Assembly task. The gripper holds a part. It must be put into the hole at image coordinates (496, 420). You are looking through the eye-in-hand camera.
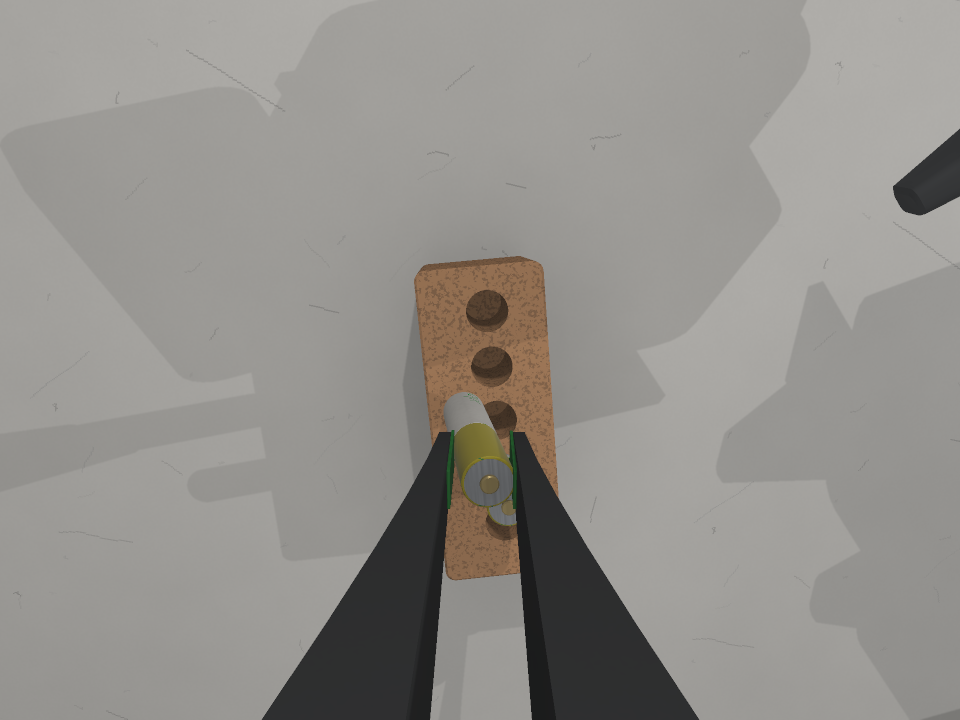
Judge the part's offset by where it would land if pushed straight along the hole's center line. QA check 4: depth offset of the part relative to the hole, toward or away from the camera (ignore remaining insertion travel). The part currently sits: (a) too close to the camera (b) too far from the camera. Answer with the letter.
a
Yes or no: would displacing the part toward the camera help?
No
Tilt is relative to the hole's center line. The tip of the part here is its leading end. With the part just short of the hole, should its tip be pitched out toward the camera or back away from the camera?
Back away from the camera
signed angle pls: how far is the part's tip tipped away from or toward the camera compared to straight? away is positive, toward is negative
-2°
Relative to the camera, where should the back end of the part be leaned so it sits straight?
Toward the camera
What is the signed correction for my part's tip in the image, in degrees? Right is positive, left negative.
4°
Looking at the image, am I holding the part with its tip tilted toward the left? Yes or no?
Yes
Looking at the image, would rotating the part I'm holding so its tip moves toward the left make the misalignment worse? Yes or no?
Yes
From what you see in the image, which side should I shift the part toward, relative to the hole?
The right
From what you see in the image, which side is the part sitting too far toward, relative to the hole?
The left
